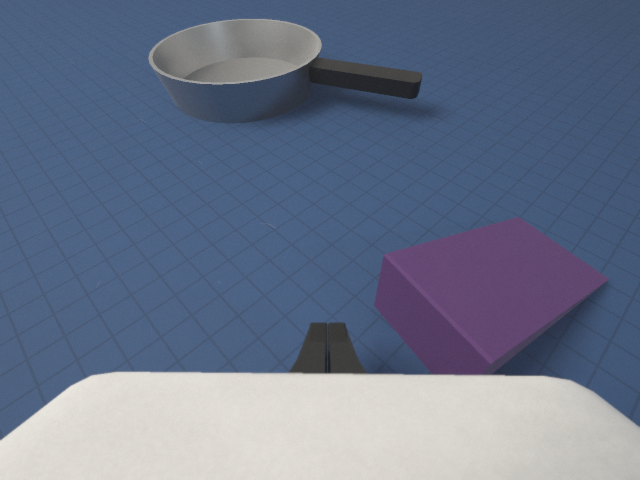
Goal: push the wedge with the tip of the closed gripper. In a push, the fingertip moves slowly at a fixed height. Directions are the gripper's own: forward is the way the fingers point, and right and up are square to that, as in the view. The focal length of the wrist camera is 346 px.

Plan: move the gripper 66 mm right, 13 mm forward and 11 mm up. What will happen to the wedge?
It slides, and turns counterclockwise by about 10° (seen from above).

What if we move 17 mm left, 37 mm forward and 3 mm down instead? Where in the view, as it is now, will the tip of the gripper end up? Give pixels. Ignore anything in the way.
(295, 308)
